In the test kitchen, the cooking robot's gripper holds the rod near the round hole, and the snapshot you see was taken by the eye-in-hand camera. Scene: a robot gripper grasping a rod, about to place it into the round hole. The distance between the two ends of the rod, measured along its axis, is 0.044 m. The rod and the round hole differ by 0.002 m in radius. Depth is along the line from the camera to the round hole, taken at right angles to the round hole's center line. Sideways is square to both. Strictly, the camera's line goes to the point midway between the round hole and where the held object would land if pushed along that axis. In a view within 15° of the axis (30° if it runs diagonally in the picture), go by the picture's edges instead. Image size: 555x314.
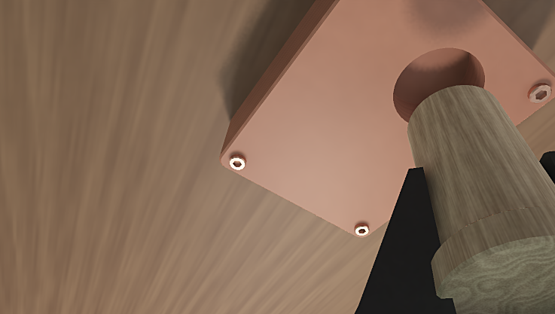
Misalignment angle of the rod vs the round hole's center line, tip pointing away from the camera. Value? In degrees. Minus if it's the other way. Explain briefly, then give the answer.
If it were straight, the rod would be seen about 38° from end-on
It's seen about 36° from end-on
Its tail end leans 38 - 36 = 2° closer to the camera, so its tip points farther from the camera
Answer: 2
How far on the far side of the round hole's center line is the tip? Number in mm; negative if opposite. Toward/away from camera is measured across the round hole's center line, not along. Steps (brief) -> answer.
Tip at [451, 123], round hole at [437, 90]
Gap along the axis ≈ 20.9 mm
Pushed straight in, it lands at [430, 79]
Its miss has a component of 14.0 px closer to the camera
Scale that way ≈ 3.2 px/mm
Offset = 14.0 / 3.2 = 4.4 mm
Answer: -4.4
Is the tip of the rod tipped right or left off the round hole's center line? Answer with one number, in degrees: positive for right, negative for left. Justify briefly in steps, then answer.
Tip at [451, 123]
30 mm back along its center line: [496, 222]
If it were straight, that would be at [501, 225]
The difference has a component of 3.4 px left
At about 6.79 px/mm, that's 3.4 / 6.79 = 0.5 mm
Its tail end leans asin(0.5 / 30) = 1° that way, so its tip points right
Answer: 1
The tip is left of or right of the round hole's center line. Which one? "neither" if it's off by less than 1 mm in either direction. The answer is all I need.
neither
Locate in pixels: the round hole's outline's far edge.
[453, 122]
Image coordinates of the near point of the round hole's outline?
[420, 55]
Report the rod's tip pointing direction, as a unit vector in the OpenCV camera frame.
[0.07, -0.65, 0.76]
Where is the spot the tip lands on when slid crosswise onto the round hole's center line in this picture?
[460, 136]
